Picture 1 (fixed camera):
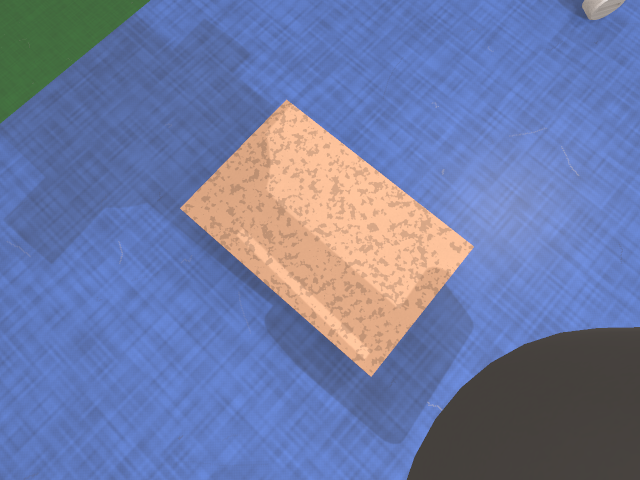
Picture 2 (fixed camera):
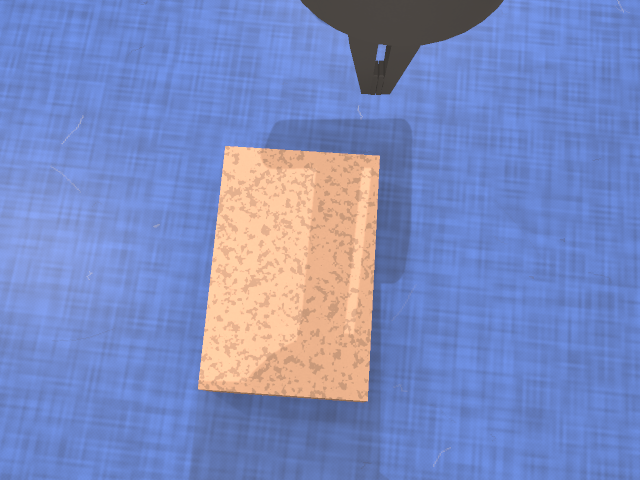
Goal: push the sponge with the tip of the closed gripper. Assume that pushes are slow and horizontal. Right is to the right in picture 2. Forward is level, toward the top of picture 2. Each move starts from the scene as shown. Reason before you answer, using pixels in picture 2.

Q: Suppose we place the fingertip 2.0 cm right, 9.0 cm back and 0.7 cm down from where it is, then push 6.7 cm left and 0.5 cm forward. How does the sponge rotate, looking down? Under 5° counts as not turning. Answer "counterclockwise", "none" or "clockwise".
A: Center of mass: (294, 274)
Path: (423, 282) to (269, 271)
The line of the push goes through the center of mass.
That leaves almost no lever to turn it.
Answer: none

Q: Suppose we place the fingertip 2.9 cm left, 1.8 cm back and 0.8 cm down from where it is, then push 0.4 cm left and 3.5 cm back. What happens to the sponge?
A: Center of mass: (294, 274)
Path: (312, 130) to (303, 202)
The line of the push goes through the center of mass.
That leaves almost no lever to turn it.
Answer: It slides along with almost no turn.

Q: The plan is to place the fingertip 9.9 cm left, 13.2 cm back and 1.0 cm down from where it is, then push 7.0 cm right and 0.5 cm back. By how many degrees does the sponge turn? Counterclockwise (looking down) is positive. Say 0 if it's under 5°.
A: Center of mass: (294, 274)
Path: (147, 381) to (313, 392)
Looking along the push, its line passes 5.0 cm right of the center of mass.
Pushing on the right turns it counterclockwise.
Answer: 37
